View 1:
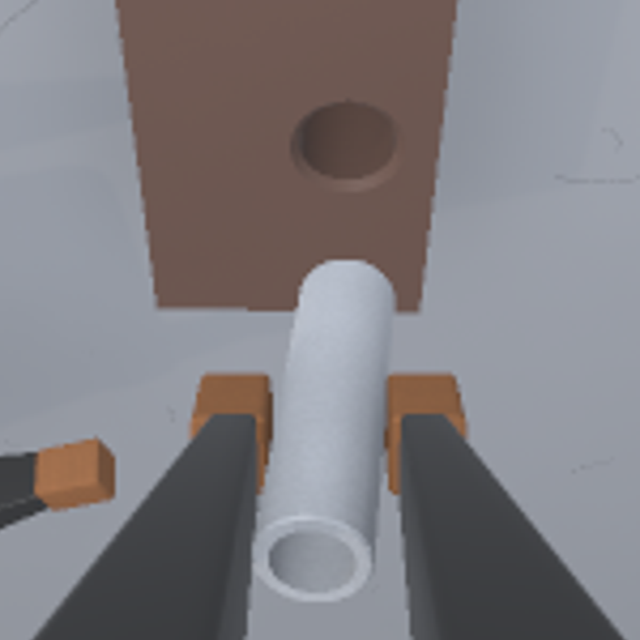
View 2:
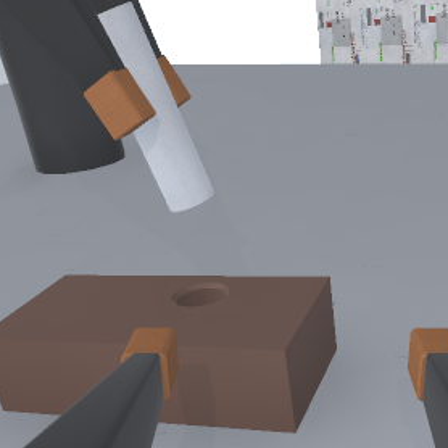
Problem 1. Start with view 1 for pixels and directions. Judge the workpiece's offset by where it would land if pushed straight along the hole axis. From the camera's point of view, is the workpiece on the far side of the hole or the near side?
The far side
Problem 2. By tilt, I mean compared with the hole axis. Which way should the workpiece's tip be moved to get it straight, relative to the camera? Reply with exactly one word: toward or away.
toward
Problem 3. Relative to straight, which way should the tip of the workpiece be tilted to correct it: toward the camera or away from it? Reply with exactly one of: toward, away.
toward
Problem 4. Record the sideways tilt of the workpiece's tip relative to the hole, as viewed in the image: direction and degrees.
Right, 4.5°
